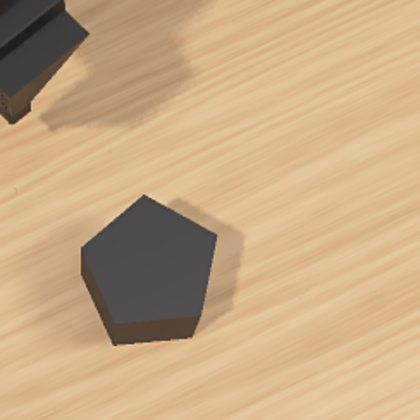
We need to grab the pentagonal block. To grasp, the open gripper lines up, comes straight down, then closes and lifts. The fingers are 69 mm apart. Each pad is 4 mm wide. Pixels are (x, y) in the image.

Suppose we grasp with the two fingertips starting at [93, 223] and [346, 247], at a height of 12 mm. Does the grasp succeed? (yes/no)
no
